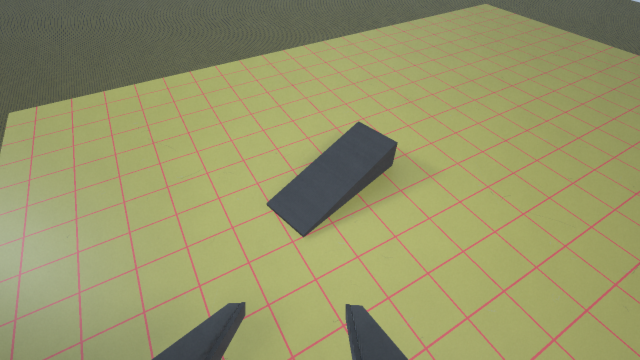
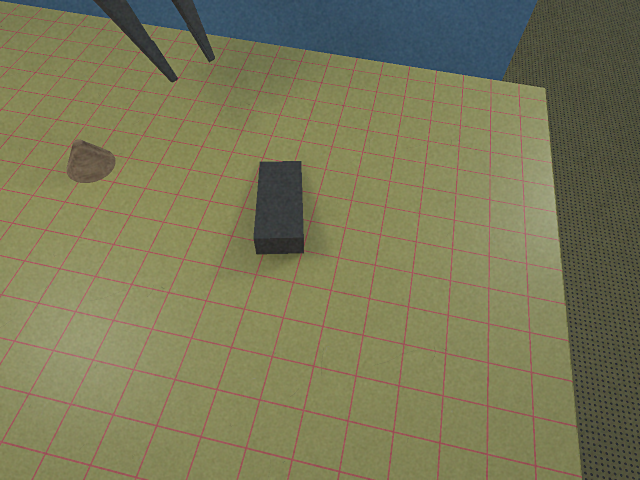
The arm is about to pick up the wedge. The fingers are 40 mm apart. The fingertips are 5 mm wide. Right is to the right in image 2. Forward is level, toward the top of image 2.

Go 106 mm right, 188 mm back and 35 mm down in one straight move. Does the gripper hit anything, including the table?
No
